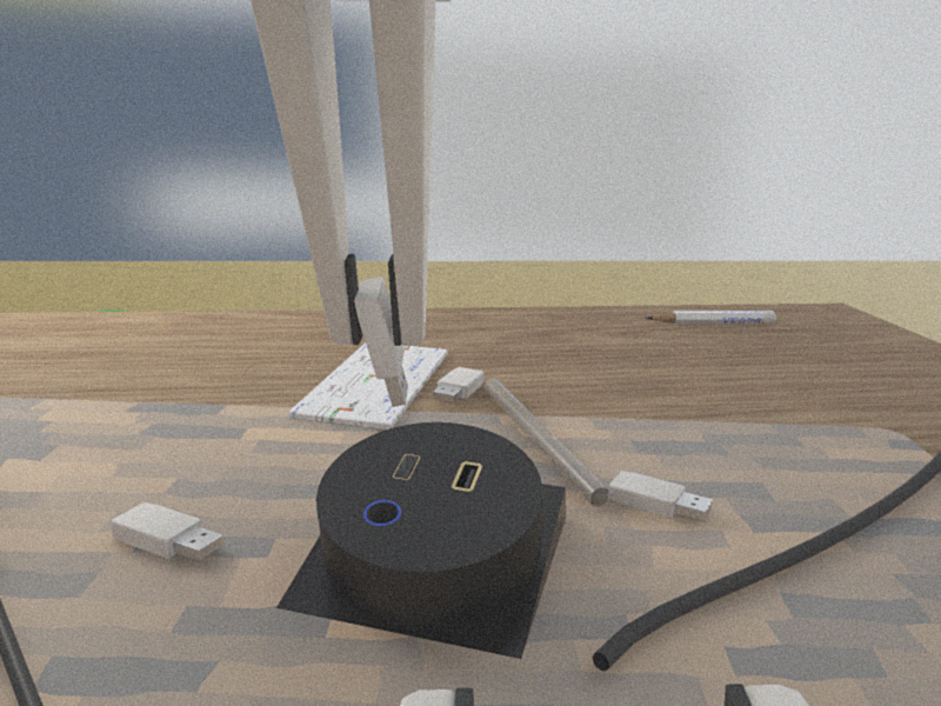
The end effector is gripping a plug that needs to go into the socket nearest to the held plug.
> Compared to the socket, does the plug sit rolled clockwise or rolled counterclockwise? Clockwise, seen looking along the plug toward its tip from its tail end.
Counterclockwise
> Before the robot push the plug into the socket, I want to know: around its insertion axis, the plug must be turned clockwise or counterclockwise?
Clockwise
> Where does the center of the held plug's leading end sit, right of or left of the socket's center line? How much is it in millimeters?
0 mm
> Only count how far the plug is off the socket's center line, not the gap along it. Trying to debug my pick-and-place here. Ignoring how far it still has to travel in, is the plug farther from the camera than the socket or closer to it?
Closer
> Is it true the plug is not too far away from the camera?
Yes
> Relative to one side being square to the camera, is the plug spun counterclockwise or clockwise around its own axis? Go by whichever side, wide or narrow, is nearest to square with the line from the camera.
Clockwise
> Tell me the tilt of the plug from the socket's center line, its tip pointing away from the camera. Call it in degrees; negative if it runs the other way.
-4
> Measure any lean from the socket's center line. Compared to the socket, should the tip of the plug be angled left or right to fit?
Left.
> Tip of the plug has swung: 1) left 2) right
2
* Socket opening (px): (406, 466)
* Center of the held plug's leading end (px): (400, 396)
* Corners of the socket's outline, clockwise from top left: (405, 454), (419, 456), (408, 479), (393, 477)
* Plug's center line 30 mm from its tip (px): (376, 315)
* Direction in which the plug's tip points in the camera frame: [0.21, 0.87, 0.45]
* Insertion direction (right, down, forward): [0.02, 0.87, 0.50]
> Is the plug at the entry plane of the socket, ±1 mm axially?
No
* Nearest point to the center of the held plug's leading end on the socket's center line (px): (401, 393)
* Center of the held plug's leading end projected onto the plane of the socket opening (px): (406, 469)
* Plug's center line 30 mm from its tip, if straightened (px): (394, 315)
